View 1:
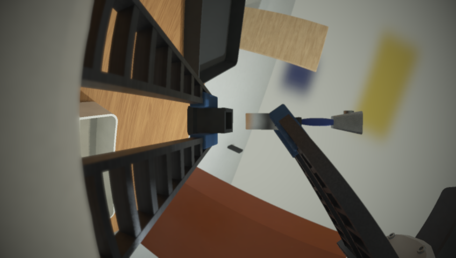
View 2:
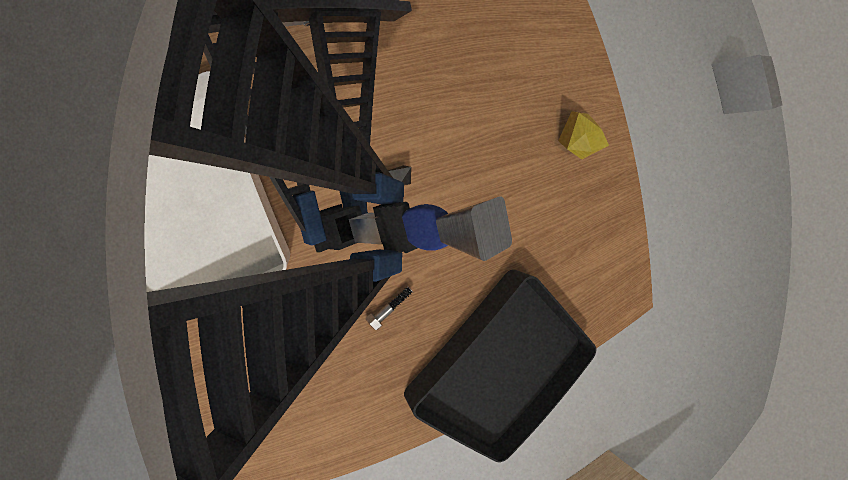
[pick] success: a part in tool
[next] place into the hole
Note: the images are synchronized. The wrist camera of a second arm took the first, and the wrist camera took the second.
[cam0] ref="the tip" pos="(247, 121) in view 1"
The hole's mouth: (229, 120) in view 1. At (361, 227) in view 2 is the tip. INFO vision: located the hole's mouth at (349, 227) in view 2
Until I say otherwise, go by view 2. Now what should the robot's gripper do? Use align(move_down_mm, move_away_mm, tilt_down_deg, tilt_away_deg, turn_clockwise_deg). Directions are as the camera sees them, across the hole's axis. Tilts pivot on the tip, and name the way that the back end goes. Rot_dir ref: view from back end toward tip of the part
align(-0.1, 0.4, -1, 0, 0)
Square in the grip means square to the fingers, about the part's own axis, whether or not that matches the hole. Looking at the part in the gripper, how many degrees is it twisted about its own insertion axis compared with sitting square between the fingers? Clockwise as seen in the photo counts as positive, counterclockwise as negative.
-19°
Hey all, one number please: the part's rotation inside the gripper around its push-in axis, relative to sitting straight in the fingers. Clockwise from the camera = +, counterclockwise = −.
-19°
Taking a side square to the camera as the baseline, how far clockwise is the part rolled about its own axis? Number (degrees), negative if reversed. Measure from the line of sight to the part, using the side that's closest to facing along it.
-18
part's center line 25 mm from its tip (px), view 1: (292, 121)
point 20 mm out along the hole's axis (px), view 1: (263, 120)
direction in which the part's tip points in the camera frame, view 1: [-0.94, -0.02, 0.34]
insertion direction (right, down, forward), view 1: [-0.94, -0.02, 0.35]
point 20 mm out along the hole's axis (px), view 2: (374, 226)
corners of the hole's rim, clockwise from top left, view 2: (334, 219), (356, 211), (363, 235), (341, 243)
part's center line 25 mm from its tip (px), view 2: (399, 227)
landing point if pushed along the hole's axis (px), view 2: (348, 227)
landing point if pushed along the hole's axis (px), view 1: (229, 121)
